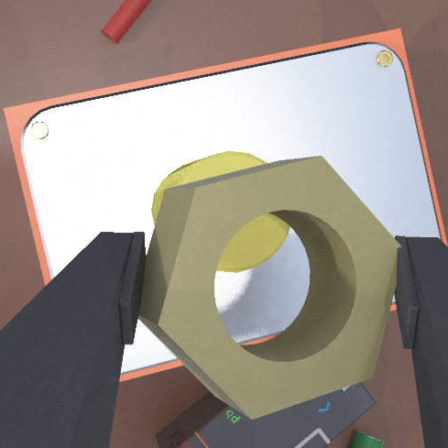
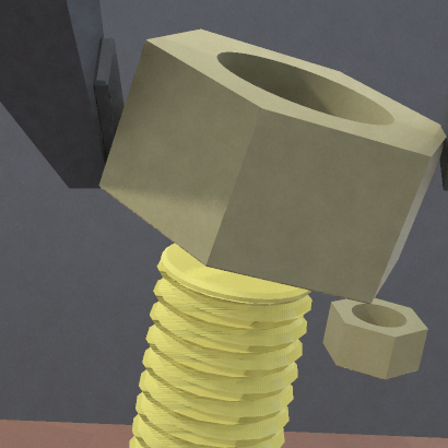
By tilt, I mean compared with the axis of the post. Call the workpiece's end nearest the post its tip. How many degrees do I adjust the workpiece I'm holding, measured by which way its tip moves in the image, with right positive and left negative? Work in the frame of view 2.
9°

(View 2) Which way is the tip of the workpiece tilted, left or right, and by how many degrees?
Left, 9 degrees

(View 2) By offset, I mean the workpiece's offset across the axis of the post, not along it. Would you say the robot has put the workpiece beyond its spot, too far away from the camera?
No

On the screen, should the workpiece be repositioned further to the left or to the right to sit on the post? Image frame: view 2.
It should be repositioned further to the left.
